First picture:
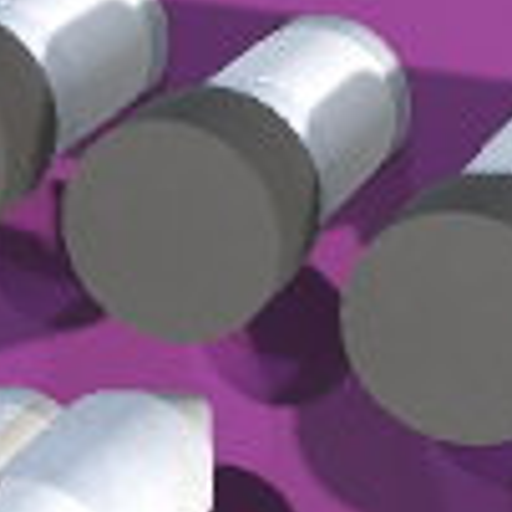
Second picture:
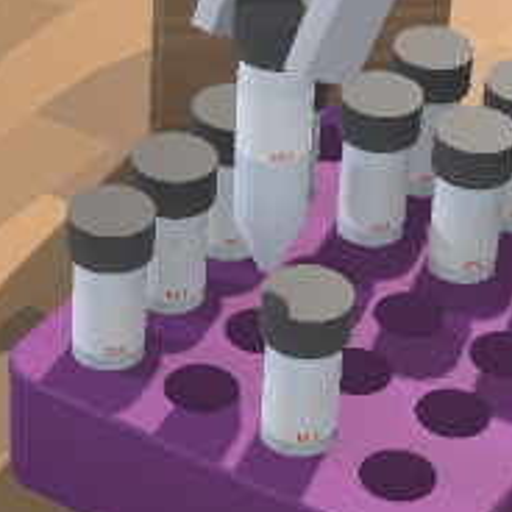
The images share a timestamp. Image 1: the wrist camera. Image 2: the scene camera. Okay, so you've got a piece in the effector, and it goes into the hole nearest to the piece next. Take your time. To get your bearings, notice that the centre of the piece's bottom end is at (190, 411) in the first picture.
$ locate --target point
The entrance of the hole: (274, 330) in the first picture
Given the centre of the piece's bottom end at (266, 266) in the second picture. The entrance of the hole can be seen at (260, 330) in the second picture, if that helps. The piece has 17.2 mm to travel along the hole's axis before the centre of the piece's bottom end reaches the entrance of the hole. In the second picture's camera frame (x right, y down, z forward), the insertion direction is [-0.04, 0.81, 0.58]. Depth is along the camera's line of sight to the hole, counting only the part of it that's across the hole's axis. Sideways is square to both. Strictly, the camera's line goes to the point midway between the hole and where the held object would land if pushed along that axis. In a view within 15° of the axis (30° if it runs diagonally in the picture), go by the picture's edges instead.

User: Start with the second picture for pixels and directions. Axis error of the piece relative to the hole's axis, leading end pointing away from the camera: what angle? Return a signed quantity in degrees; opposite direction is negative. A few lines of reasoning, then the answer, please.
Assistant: Leading end at (266, 266)
50 mm back along its center line: (277, 53)
If it were straight, that would be at (280, 53)
The difference has a component of 0.3 px away from the camera
At about 2.87 px/mm, that's 0.3 / 2.87 = 0.1 mm
Its rear end leans asin(0.1 / 50) = 0° that way
=> 0
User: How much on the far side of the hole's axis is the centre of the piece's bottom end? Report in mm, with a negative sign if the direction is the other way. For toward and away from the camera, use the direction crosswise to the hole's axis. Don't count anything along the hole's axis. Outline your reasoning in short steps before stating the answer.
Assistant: The second picture: leading end at (266, 266), hole at (260, 330)
The first picture: leading end at (190, 411), hole at (274, 330)
Let g be the gap along the axis, d the offset away from the second picture's camera, and s the offset to the right in the second picture
s ≈ 0.4 mm
In the second picture it looks 12.7 mm out along the axis: 0.78 g + 0.62 d = 12.7
In the first picture it looks 9.7 mm out along the axis: 0.51 g - 0.73 d + 0.46 s = 9.7
Solving: g = 17.1 mm, d = -1.1 mm
=> -1.1
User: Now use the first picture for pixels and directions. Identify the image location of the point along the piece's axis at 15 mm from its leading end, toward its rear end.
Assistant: (117, 485)
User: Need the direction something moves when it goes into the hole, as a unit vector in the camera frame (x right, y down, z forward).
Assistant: [0.49, -0.38, 0.78]
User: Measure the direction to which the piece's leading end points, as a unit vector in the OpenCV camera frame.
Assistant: [0.50, -0.37, 0.79]
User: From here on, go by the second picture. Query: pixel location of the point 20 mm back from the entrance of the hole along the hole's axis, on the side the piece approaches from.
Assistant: (266, 251)
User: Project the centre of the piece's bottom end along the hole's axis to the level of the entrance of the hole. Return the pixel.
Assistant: (262, 334)
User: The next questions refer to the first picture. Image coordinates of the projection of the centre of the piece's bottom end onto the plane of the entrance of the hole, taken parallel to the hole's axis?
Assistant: (263, 335)
